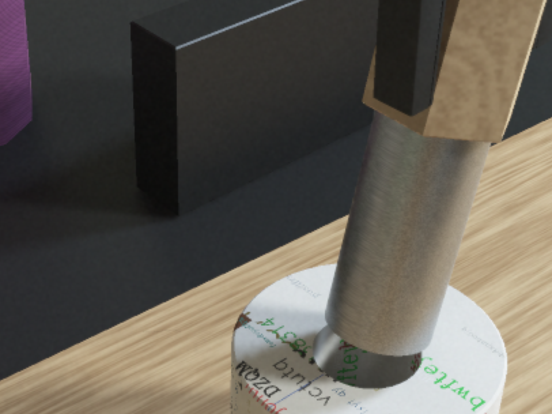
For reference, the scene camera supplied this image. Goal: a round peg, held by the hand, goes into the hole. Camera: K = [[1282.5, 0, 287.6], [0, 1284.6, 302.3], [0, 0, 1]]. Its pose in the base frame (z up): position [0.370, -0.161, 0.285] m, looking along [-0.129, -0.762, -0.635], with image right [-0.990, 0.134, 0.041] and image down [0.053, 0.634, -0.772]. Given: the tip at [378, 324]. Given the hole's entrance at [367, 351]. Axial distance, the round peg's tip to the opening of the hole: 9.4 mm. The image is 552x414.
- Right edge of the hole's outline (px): [422, 357]
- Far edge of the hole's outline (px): [371, 316]
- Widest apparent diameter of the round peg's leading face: 110 px
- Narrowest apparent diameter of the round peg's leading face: 54 px
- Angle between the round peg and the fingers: 13°
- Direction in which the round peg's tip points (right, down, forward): [-0.20, 0.85, 0.49]
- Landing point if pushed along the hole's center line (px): [375, 351]
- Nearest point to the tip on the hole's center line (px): [370, 324]

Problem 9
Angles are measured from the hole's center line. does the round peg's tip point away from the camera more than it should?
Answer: no

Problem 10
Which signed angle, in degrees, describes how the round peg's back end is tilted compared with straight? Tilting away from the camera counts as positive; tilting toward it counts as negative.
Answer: +10°

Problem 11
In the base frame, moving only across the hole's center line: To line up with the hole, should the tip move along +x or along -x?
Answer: +x

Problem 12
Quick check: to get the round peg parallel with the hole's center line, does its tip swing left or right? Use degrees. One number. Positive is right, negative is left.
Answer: 8

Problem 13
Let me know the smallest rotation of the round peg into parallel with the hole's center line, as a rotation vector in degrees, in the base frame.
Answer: [-8, 10, 0]

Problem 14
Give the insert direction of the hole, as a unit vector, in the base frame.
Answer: [0.00, 0.00, -1.00]

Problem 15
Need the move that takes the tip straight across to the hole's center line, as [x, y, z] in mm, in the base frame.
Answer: [2.2, -0.3, 0.0]

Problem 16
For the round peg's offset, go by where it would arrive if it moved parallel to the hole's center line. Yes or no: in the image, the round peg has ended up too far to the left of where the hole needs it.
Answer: No
